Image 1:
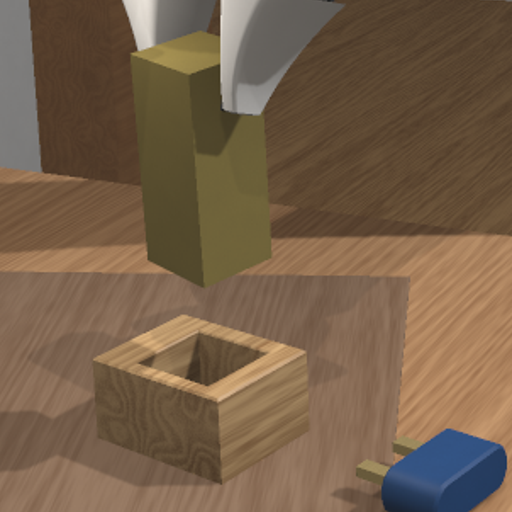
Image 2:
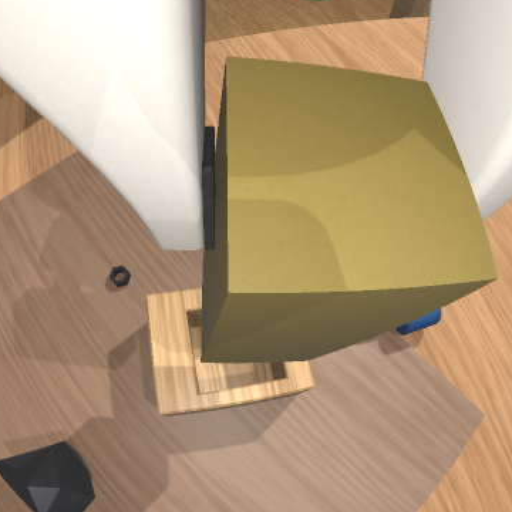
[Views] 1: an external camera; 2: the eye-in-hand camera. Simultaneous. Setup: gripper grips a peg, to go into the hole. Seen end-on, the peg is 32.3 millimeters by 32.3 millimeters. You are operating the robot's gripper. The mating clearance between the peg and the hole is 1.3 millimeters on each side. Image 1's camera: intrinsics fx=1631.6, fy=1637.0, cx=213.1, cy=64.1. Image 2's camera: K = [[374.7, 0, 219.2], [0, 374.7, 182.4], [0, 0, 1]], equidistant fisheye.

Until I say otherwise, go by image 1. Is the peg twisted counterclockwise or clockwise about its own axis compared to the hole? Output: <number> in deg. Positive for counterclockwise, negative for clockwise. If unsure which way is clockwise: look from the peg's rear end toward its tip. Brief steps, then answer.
Across its tip, its midline runs from (175,274) to (242,244)
Matched to the hole, that would run from (180,276) to (237,242)
So it's rolled about 9° clockwise
Answer: -9

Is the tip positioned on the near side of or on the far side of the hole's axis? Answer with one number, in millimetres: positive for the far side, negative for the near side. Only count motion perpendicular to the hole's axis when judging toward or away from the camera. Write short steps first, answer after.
Image 1: tip at (209,259), hole at (202,357)
Image 2: tip at (254,311), hole at (235,344)
Let g be the gap along the axis, d the offset away from image 1's camera, and s the offset to the right in image 1
s ≈ 4.3 mm
In image 1 it looks 35.0 mm out along the axis: 0.91 g + 0.41 d = 35.0
In image 2 it looks 3.1 mm across the axis (right is positive): -0.92 d + 0.4 s = 3.1
Solving: g = 39.1 mm, d = -1.5 mm
Answer: -1.5

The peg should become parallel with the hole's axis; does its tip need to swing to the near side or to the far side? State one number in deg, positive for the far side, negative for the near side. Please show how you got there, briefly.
If it were straight, the peg would be seen about 69° from end-on
It's seen about 64° from end-on
Its rear end leans 69 - 64 = 5° to the near side, so its tip points to the far side
Answer: -5

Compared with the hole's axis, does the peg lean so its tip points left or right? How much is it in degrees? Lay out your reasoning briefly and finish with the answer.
Tip at (209,259)
50 mm back along its center line: (200,132)
If it were straight, that would be at (203,127)
The difference has a component of 2.9 px left
At about 2.8 px/mm, that's 2.9 / 2.8 = 1.0 mm
Its rear end leans asin(1.0 / 50) = 1° that way, so its tip points right
Answer: right, 1 deg

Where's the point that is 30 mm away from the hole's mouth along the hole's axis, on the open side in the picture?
(199,281)

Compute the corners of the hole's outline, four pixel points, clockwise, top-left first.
(136,362), (198,330), (268,352), (207,385)

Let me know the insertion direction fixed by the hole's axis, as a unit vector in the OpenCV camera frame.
[0.05, 0.97, 0.24]

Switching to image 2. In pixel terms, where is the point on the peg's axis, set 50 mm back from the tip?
(297,252)

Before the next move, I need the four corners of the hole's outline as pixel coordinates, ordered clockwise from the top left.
(186,310), (268,297), (286,377), (198,393)

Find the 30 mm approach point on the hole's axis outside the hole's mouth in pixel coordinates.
(240,326)

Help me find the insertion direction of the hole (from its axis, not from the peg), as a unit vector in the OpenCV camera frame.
[-0.02, 0.60, 0.80]

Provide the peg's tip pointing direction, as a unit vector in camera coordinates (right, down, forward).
[-0.08, 0.53, 0.84]

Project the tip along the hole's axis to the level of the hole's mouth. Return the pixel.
(244,338)

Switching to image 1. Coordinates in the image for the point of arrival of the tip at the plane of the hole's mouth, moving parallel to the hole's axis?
(214,358)
